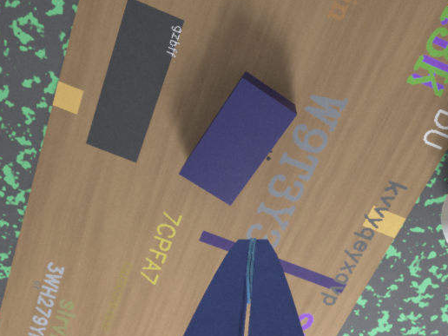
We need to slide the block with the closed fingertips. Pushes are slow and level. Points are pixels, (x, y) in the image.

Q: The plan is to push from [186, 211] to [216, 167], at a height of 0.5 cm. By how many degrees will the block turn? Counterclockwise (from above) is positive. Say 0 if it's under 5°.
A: 0
